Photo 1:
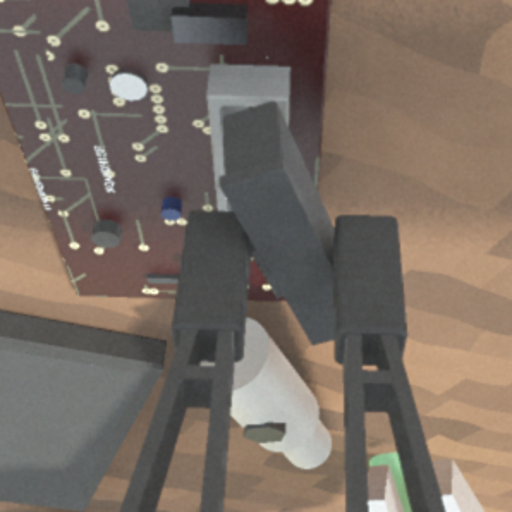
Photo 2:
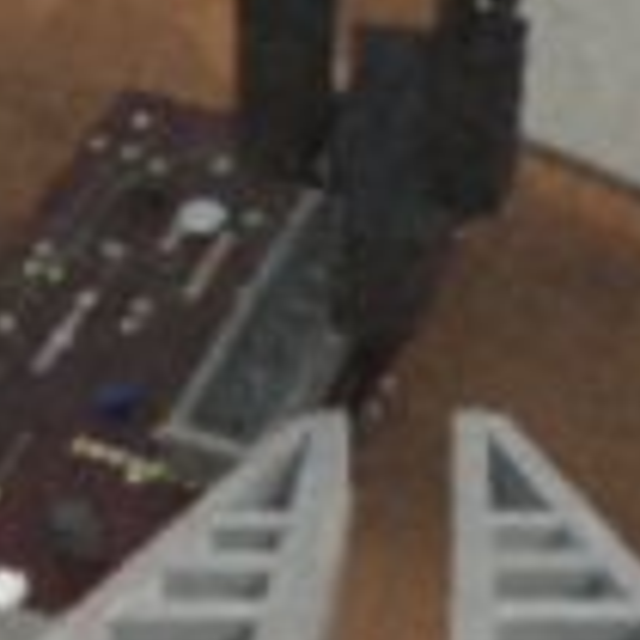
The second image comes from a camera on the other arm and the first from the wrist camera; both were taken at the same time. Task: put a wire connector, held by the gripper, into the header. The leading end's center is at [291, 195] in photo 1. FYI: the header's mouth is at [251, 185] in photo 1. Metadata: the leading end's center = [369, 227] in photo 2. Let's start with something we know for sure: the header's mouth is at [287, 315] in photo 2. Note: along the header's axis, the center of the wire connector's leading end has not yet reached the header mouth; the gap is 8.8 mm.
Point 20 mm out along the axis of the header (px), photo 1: [245, 282]
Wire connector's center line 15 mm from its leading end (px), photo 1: [299, 266]
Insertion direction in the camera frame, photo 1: [0.01, -0.83, 0.55]
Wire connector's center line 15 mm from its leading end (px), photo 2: [385, 124]
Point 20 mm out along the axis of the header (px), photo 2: [278, 190]
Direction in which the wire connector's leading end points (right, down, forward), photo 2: [-0.15, 0.78, 0.60]
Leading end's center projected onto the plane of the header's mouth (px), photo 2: [370, 279]
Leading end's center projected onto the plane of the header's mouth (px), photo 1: [292, 154]
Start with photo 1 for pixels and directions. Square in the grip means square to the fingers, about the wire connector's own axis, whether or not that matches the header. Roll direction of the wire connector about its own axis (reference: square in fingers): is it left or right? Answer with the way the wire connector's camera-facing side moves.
Left
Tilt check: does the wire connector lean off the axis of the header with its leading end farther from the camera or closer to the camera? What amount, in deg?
Farther, 7.4°
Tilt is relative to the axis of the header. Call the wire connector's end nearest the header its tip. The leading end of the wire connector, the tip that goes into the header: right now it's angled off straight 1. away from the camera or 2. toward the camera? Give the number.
1
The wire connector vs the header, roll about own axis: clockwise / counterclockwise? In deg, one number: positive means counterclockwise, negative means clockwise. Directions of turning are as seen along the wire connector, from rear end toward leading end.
19.5
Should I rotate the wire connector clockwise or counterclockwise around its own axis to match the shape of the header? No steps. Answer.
Clockwise
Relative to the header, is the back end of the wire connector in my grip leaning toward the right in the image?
Yes
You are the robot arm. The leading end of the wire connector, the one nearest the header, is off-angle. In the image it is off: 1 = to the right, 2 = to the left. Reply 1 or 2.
2
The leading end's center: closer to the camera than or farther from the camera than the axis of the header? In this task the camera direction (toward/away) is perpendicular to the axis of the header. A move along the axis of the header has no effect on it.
Closer
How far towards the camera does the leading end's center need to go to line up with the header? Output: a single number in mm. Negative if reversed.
-9
